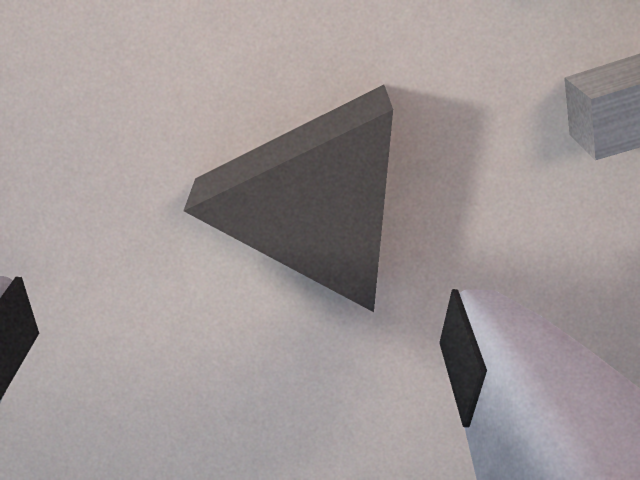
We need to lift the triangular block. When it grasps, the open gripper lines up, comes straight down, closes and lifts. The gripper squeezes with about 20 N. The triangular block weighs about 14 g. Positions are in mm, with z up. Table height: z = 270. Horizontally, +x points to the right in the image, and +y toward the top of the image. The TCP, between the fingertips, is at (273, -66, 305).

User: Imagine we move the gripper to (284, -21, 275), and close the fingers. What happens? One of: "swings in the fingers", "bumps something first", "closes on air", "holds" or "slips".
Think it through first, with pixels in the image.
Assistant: Open fingertips: (87, 18) and (497, 38)
Their height above the table: 5 mm
Way in: clear.
Between the pads: nothing. They close 4 mm to the side of it.
Answer: closes on air

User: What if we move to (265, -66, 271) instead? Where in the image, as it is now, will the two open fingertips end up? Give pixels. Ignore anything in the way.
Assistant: (53, 213) and (381, 224)

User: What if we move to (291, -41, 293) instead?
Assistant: (118, 155) and (543, 172)

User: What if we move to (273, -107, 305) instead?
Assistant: (84, 445) and (422, 450)

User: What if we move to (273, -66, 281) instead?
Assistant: (74, 237) and (423, 248)
